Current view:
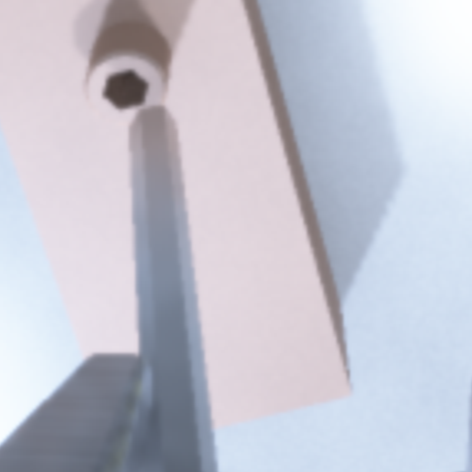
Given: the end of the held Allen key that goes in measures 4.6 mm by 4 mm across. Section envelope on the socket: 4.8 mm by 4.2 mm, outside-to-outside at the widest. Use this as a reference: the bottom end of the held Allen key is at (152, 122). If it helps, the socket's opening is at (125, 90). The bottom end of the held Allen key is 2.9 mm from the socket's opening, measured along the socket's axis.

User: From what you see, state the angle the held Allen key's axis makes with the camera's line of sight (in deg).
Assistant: 35°
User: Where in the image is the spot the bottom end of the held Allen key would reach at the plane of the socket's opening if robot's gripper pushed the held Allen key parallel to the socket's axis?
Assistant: (154, 104)
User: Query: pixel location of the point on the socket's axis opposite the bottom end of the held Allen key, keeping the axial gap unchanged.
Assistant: (122, 108)
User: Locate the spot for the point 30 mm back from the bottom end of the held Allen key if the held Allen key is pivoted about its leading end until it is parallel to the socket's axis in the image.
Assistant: (116, 408)
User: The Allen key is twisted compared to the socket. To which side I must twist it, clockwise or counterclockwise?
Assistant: Counterclockwise
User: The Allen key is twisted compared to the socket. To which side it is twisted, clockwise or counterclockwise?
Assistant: Clockwise
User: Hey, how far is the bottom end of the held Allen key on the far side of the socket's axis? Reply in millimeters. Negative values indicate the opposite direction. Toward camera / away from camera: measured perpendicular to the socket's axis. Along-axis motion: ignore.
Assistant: 1.2
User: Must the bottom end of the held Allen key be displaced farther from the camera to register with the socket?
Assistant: No
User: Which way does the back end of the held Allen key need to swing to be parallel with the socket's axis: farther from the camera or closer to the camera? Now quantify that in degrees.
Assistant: Farther, 3°
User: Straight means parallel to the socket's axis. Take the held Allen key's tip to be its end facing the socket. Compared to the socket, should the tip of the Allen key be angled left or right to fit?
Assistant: Right.
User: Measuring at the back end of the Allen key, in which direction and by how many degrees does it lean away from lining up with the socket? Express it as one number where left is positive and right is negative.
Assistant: -7°
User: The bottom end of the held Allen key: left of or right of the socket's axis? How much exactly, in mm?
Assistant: Right, 3.0 mm
